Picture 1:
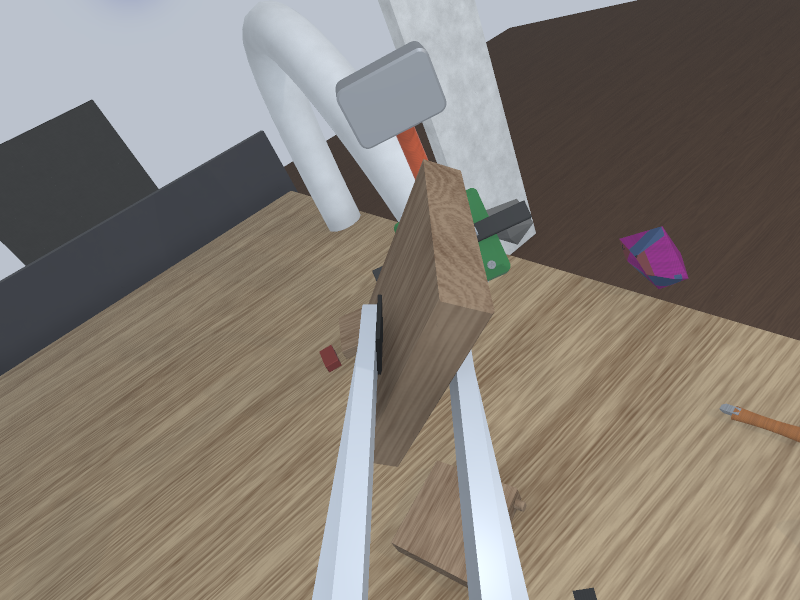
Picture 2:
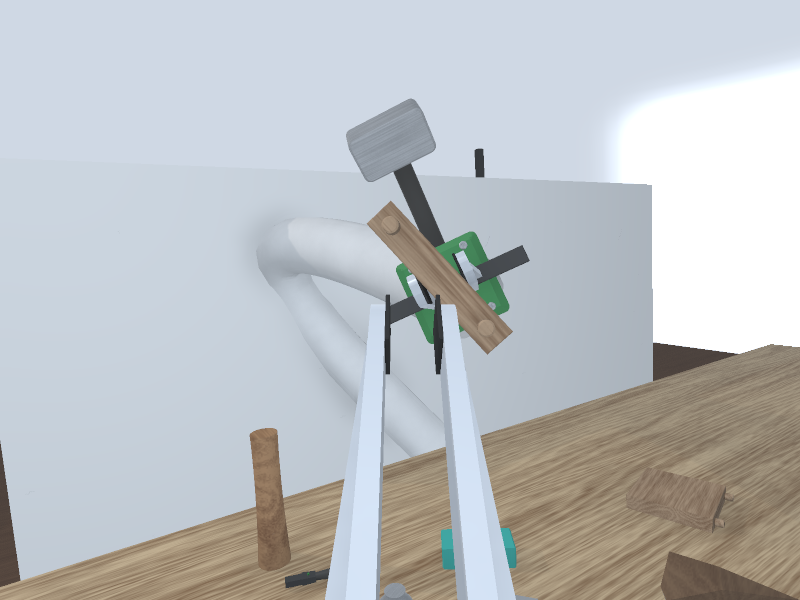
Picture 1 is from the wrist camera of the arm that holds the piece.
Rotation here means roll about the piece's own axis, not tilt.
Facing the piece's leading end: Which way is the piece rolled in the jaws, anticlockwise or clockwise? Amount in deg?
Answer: anticlockwise, 18°
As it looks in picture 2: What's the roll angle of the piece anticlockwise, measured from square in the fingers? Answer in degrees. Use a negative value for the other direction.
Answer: 18
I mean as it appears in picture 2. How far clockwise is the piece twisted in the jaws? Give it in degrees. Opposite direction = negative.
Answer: -18
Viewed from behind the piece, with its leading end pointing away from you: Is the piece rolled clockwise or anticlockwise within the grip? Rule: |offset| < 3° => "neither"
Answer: clockwise
